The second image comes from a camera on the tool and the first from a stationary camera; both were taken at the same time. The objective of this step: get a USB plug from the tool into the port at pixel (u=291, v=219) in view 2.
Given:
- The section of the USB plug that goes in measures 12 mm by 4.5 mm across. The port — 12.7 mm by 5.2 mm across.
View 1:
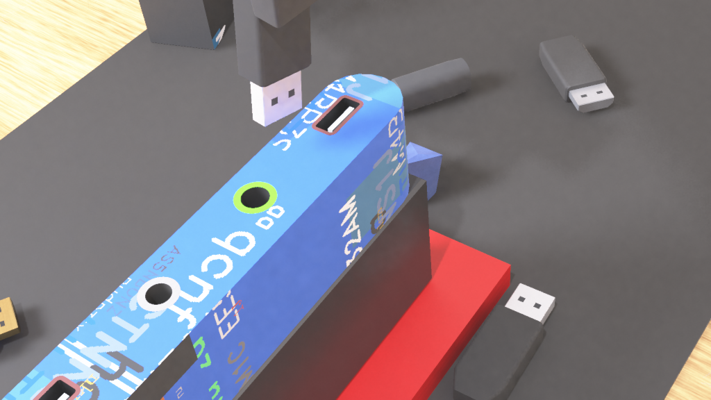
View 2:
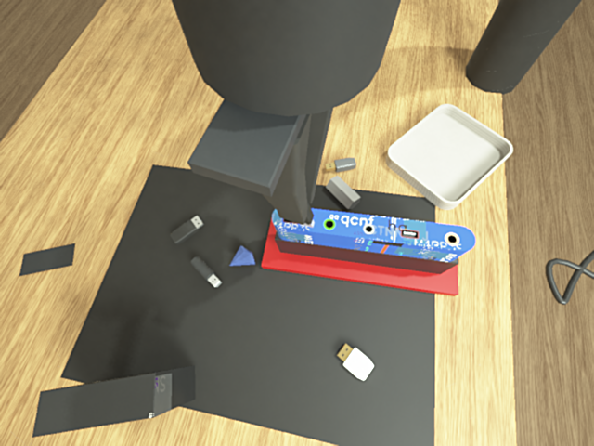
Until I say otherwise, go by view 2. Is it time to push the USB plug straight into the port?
Not yet. Swing the USB plug's back end 10 deg right and 3 deg to the near side, pivoting on its tip. Twist it 10 deg counterclockwise, as seen from its back end. Shift the USB plug 12.4 mm left and 10.2 mm to the far side. Then push it straight in.
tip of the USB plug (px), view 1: (277, 114)
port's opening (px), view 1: (337, 114)
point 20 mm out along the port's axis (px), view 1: (329, 51)
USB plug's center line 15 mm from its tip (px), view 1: (274, 58)
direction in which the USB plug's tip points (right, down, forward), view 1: [0.00, 0.80, 0.60]
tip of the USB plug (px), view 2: (307, 223)
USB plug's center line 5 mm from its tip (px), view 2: (305, 221)
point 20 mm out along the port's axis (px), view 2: (289, 209)
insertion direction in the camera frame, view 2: [0.07, 0.39, 0.92]
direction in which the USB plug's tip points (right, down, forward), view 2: [0.25, 0.39, 0.89]
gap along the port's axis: 9.3 mm
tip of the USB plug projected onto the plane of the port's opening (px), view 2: (307, 227)
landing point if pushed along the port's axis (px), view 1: (283, 142)
